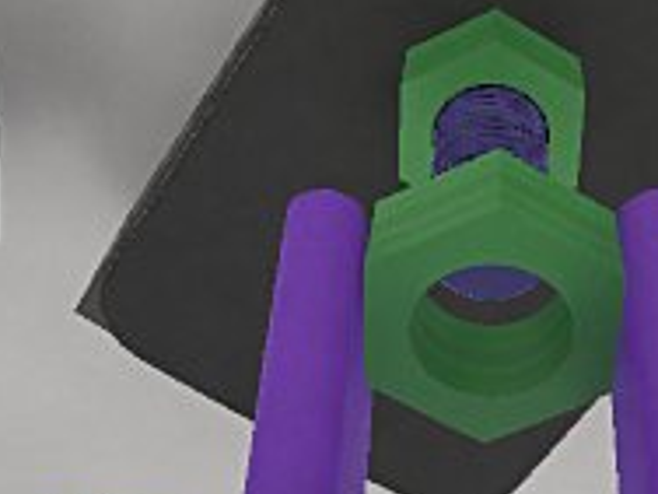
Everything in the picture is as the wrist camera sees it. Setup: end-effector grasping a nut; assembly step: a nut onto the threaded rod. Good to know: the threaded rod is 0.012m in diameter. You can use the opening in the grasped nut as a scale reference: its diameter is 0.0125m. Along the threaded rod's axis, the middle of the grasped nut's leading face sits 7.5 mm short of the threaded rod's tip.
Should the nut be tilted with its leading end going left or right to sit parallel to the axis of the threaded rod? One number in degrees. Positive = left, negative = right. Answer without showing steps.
0

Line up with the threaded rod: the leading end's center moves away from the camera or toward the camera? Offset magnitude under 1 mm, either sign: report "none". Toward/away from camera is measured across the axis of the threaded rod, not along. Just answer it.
away

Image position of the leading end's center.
(492, 264)

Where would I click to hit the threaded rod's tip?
(490, 249)

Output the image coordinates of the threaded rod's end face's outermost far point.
(490, 302)

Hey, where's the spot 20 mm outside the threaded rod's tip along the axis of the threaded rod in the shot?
(489, 381)

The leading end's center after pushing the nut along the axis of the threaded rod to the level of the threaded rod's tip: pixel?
(492, 220)

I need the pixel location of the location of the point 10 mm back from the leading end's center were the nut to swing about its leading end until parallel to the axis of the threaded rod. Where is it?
(492, 331)
